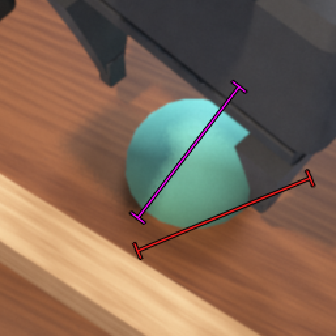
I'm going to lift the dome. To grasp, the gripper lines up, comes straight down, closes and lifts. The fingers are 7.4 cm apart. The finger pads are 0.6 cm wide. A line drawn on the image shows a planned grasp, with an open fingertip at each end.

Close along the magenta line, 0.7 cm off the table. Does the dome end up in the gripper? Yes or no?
Yes
